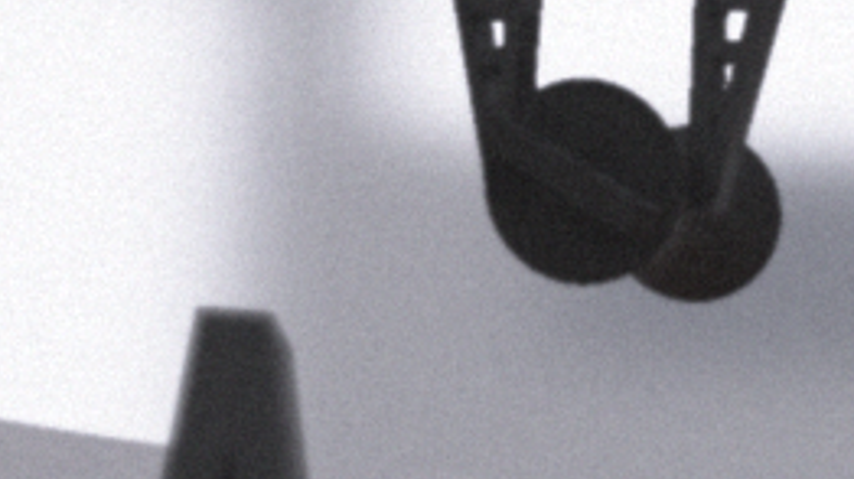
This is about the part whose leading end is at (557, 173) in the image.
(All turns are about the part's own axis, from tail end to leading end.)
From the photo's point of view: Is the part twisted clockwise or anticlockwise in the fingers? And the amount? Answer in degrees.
clockwise, 28.2°

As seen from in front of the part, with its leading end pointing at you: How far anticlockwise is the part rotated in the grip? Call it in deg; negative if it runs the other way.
-28.2

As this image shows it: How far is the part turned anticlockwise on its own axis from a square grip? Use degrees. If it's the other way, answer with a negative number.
-28.2

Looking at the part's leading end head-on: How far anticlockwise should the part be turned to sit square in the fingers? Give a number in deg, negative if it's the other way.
28.2
